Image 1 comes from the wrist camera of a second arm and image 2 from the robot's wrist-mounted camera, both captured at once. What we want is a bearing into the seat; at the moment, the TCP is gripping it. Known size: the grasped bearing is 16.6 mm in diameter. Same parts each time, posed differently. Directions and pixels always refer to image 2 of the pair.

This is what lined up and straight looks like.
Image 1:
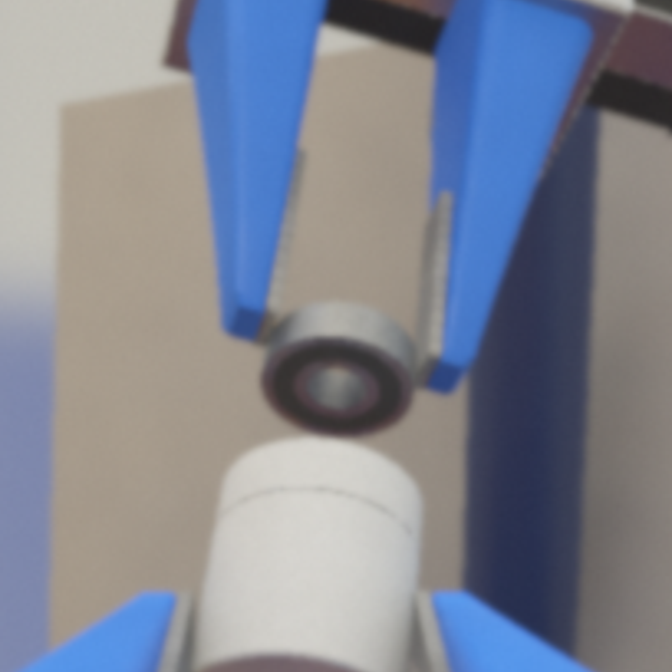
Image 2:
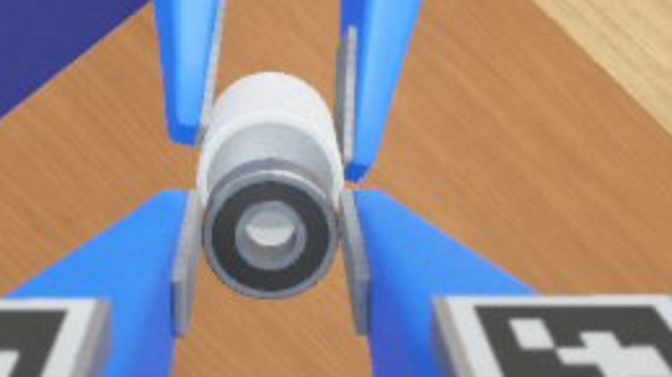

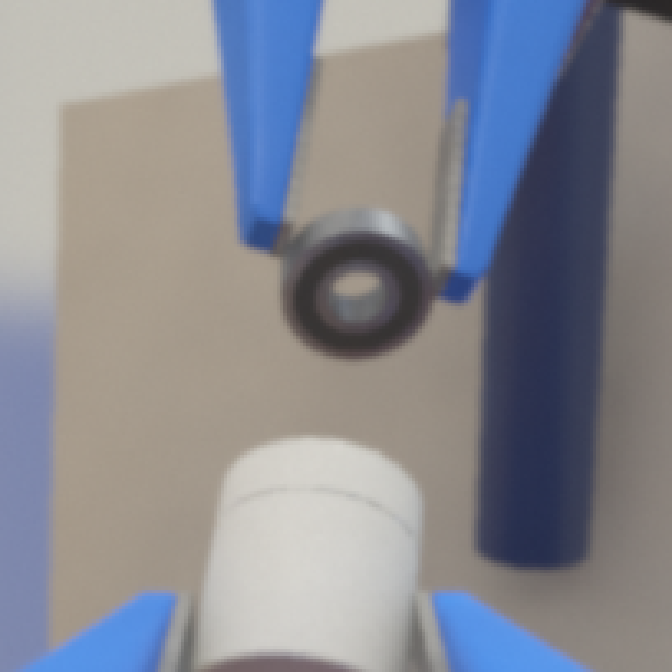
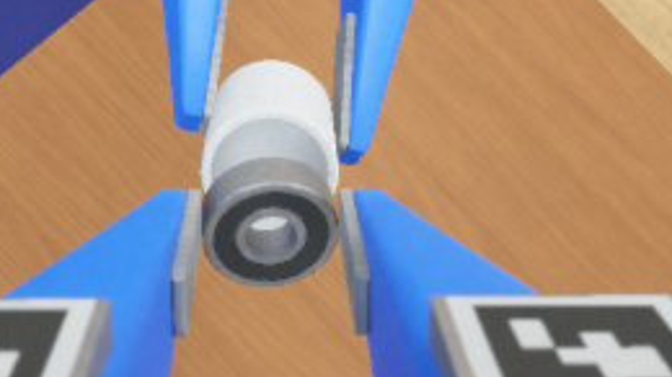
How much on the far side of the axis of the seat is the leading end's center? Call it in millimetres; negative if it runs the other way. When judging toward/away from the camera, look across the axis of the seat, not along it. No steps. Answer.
-5
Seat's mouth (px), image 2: [269, 173]
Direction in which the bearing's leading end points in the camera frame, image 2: [-0.10, -0.54, 0.84]

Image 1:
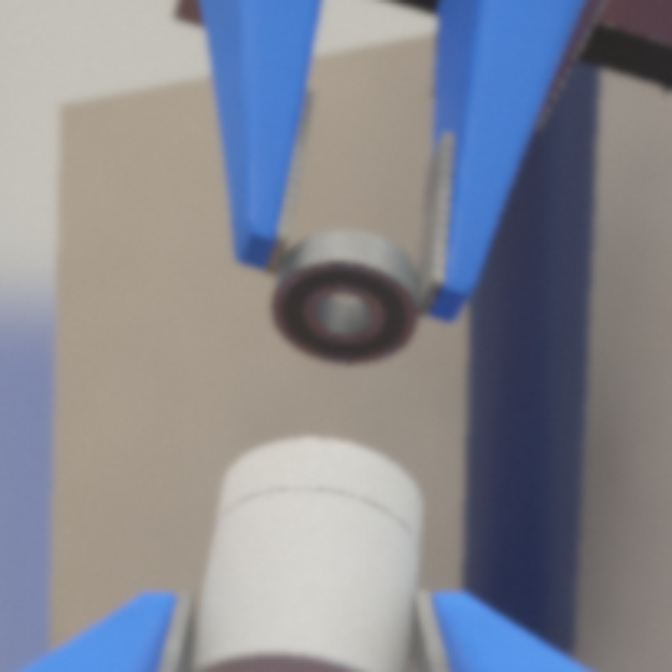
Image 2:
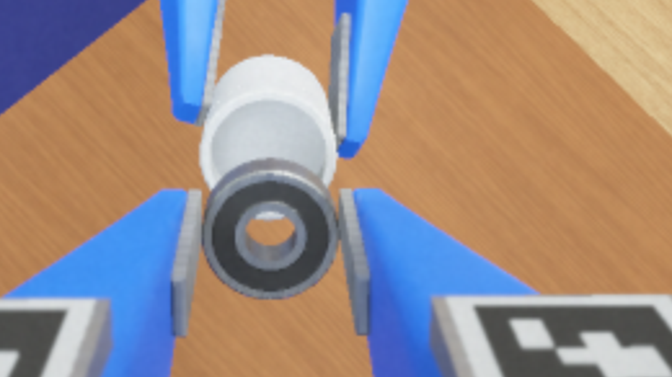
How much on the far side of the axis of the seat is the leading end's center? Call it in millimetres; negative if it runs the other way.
0
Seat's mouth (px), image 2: [268, 156]
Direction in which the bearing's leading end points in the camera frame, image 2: [0.00, -0.24, 0.97]
